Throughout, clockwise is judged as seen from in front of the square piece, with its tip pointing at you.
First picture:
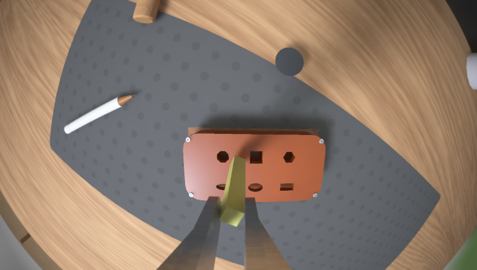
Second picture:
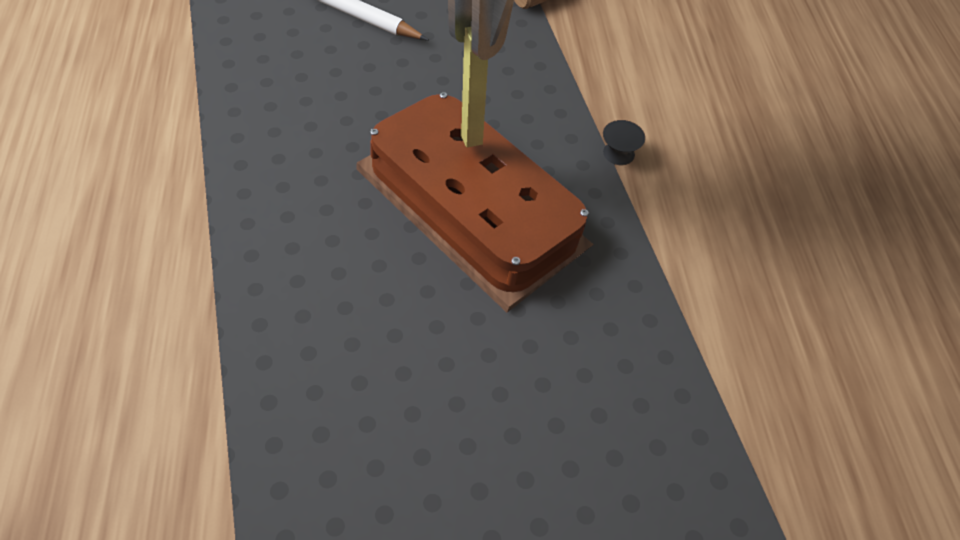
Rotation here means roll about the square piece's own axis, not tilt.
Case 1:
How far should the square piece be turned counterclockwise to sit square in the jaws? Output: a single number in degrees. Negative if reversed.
-24

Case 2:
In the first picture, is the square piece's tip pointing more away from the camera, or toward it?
away
